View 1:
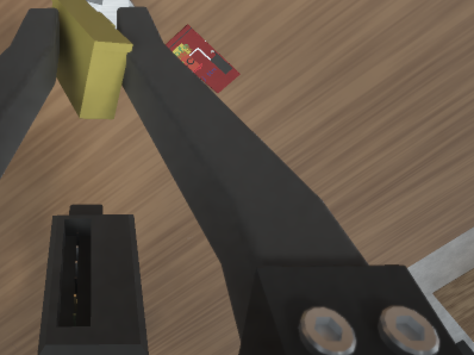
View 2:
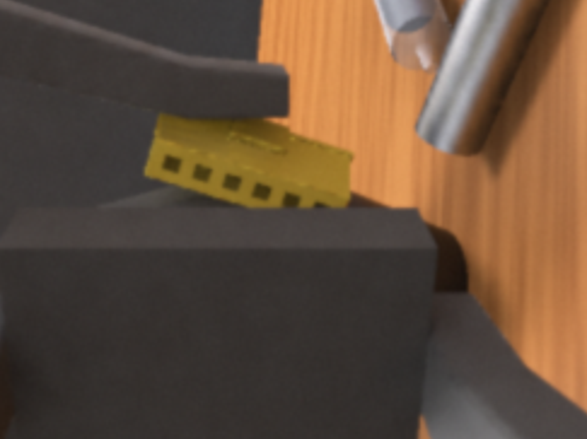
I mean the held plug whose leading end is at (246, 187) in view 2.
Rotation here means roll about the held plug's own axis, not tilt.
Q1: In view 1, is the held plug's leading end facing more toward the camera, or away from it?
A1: away
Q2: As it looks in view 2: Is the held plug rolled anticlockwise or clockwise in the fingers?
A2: clockwise
